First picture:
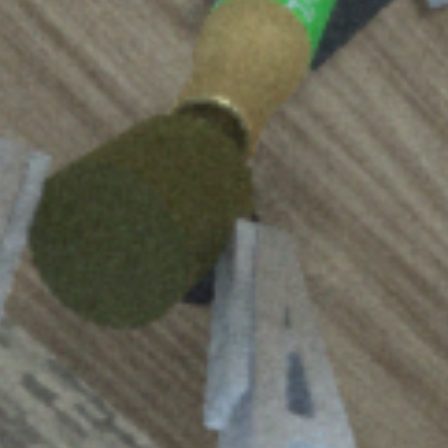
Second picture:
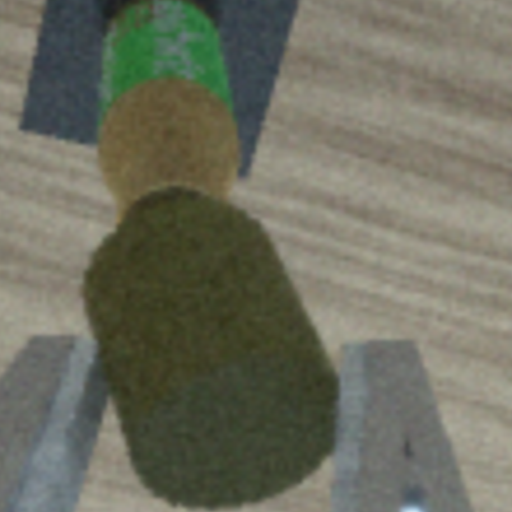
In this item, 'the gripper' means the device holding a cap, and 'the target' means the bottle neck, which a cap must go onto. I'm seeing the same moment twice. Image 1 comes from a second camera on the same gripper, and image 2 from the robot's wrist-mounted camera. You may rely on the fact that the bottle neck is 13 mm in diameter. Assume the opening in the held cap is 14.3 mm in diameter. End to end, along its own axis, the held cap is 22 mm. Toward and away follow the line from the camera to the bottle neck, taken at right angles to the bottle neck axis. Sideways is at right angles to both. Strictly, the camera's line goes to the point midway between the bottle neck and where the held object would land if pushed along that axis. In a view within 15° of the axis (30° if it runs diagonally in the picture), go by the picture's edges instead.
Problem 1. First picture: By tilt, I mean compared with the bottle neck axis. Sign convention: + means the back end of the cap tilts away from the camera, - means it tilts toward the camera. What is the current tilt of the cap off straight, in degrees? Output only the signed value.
-13
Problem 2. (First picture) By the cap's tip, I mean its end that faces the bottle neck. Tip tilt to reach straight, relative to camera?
13° toward the camera.
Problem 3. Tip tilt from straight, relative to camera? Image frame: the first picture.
13° away from the camera.
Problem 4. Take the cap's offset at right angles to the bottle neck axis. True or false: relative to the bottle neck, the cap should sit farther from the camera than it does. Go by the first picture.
False
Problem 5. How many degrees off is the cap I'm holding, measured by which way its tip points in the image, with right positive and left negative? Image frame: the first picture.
12°
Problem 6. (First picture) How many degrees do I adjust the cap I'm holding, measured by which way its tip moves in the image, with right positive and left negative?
-12°
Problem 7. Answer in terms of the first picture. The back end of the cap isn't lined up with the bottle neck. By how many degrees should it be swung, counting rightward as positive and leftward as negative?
+12°
